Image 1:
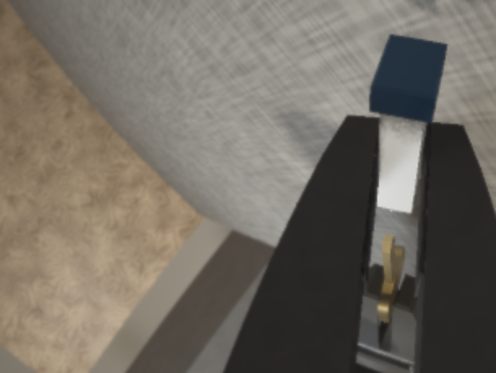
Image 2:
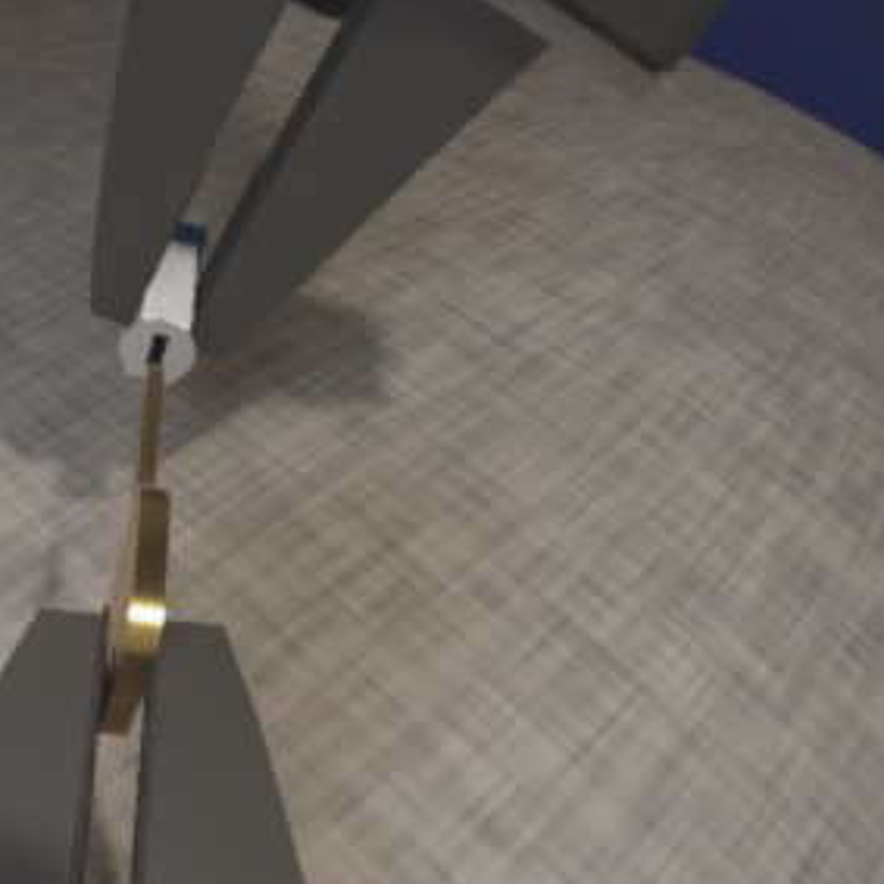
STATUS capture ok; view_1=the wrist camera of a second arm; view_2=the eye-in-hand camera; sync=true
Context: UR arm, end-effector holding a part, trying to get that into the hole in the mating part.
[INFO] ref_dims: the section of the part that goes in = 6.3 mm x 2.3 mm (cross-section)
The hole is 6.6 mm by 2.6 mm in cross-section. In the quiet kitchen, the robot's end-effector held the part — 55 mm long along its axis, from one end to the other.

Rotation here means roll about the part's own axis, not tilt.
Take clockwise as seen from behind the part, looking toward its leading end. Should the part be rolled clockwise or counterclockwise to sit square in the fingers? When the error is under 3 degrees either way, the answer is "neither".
counterclockwise

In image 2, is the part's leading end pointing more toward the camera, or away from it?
away
